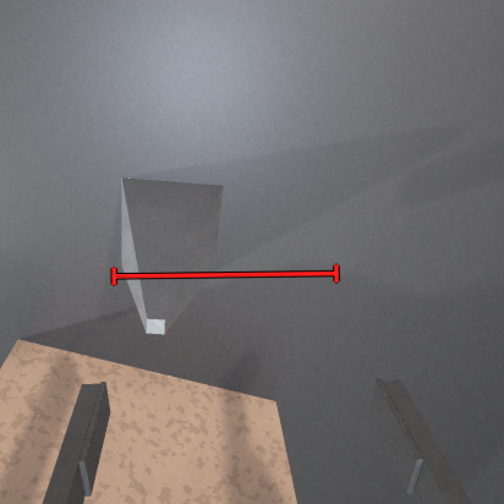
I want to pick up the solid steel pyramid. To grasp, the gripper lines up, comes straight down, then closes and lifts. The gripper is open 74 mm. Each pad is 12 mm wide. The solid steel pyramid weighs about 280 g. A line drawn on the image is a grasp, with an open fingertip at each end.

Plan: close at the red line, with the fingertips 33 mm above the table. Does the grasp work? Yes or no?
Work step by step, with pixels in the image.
Open fingertips: (114, 276) and (336, 273)
Way in: clear.
The fingers overlap it by 29 mm from their tips.
Width at the pads: 20 mm
Once gripped, the pads press on it about 15° from head-on.
Weight: about 280 g
Center of mass: (167, 248), 2 mm horizontally from the middle of where it's gripped
The pads can hold that.
Answer: Yes
